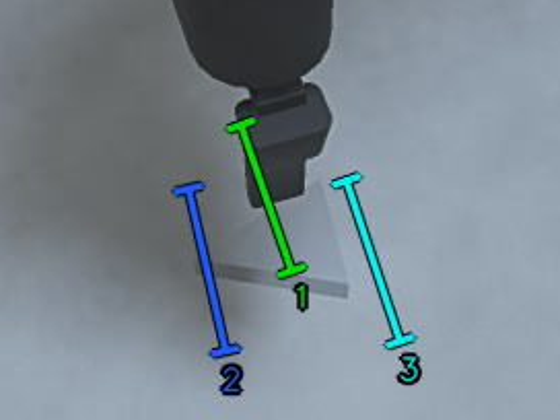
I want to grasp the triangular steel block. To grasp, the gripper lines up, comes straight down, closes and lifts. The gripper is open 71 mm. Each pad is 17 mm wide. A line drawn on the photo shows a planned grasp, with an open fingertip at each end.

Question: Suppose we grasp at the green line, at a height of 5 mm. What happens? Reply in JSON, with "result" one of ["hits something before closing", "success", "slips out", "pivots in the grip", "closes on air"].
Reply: {"result": "hits something before closing"}
